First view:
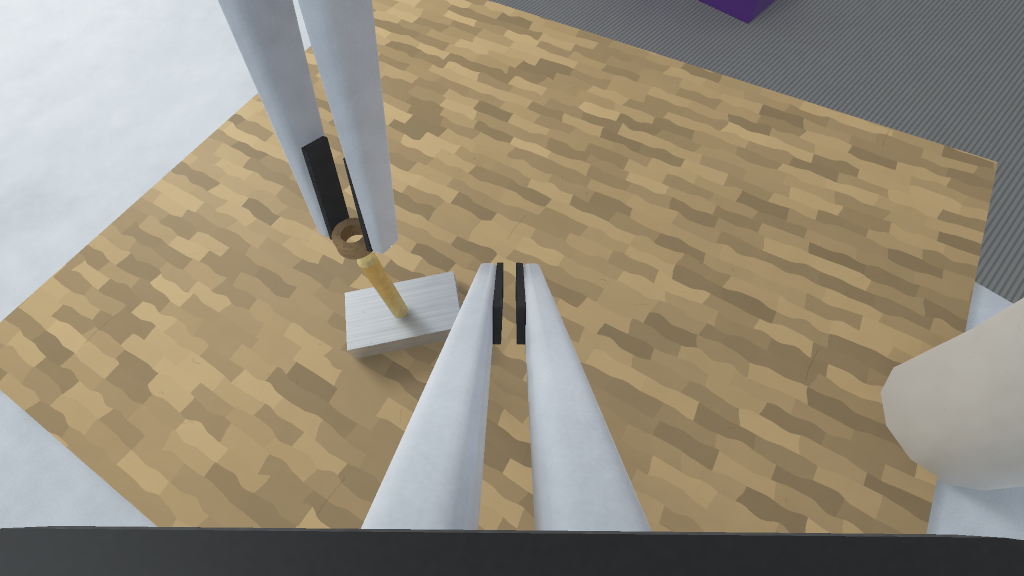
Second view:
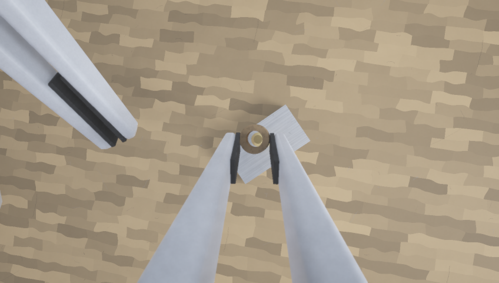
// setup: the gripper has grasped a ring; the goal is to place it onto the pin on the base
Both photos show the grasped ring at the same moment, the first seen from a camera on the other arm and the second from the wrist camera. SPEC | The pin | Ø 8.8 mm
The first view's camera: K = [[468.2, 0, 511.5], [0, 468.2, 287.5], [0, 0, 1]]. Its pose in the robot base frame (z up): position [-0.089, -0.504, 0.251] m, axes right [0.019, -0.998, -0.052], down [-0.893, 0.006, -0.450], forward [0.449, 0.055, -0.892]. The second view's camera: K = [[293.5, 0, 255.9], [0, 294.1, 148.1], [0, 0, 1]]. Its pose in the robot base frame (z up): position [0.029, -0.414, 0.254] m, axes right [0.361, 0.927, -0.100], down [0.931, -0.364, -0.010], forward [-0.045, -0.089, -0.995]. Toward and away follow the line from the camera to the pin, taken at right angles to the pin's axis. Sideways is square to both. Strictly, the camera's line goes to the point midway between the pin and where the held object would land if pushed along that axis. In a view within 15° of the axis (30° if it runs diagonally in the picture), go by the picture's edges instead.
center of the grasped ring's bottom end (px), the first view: [356, 243]
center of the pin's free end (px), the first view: [365, 257]
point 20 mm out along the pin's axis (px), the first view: [349, 232]
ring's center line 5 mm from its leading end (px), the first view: [353, 236]
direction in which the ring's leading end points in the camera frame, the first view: [-0.02, 0.50, 0.86]
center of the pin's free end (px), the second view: [257, 139]
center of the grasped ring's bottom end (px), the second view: [255, 138]
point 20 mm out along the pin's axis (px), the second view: [254, 137]
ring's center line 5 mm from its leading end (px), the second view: [254, 139]
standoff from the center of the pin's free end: 12 mm
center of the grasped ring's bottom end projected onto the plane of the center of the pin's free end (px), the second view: [257, 139]
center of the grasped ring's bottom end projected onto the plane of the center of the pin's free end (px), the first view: [365, 257]
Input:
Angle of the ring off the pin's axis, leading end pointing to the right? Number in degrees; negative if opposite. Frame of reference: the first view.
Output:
-5.6
